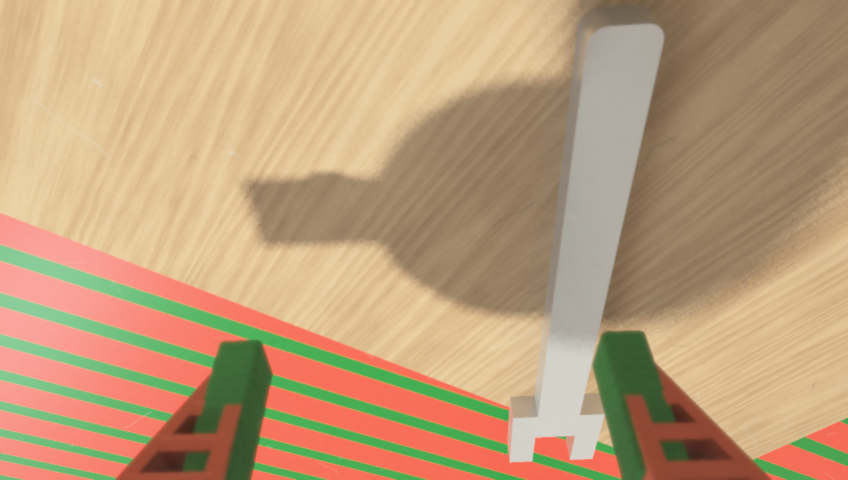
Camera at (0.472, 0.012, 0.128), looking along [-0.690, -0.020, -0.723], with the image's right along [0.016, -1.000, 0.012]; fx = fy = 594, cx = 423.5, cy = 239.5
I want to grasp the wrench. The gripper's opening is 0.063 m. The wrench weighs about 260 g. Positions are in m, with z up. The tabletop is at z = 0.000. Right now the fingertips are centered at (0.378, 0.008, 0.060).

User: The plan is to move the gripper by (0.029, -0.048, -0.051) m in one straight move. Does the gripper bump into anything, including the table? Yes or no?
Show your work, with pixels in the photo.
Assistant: Path of the gripper's tip: (431, 352) to (647, 84)
Height above the table: 0.060 m to 0.009 m
Nothing is in the way.
Answer: No

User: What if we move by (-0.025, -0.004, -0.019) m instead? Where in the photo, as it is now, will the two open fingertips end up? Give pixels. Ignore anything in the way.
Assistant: (314, 350) and (571, 344)

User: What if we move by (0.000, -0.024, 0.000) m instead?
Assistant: (391, 356) and (717, 348)

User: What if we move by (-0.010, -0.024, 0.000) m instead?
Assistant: (394, 384) and (703, 377)

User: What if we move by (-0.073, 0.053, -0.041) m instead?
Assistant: (164, 385) and (357, 380)

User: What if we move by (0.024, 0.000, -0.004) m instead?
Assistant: (249, 252) and (620, 243)

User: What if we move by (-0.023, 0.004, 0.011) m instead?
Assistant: (256, 465) and (561, 458)
